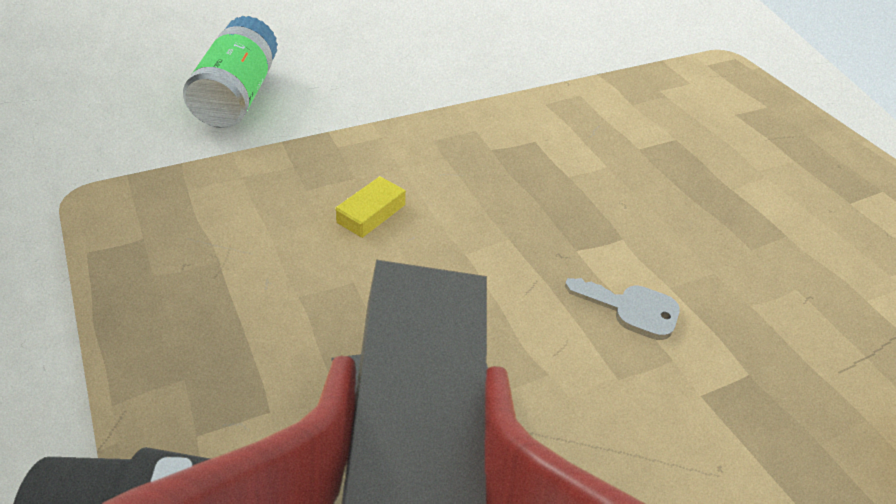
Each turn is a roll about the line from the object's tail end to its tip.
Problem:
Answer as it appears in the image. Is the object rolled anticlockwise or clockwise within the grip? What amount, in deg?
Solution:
clockwise, 7°
